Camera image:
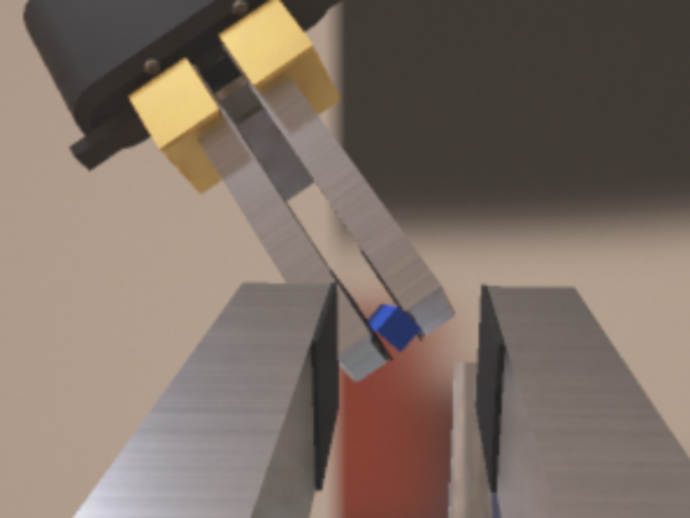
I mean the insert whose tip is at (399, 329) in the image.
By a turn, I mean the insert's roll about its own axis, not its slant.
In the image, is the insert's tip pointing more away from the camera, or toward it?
Toward
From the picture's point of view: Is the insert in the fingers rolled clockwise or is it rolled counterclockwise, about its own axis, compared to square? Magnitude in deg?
15° counterclockwise
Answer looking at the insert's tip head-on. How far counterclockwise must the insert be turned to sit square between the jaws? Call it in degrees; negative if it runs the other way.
-15
